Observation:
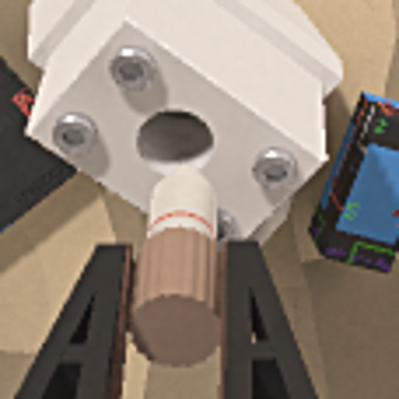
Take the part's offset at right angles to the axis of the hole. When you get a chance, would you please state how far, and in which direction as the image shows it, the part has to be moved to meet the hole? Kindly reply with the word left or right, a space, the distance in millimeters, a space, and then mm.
left 2.0 mm
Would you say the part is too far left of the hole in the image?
No
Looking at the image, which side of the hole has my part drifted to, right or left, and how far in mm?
Right, 2.0 mm
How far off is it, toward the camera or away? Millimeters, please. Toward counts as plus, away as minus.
-2.9 mm
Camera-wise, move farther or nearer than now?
Nearer
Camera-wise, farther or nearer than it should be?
Farther
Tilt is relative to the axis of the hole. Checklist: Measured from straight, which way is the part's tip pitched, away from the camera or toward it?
The tip is pitched 2° away from the camera.
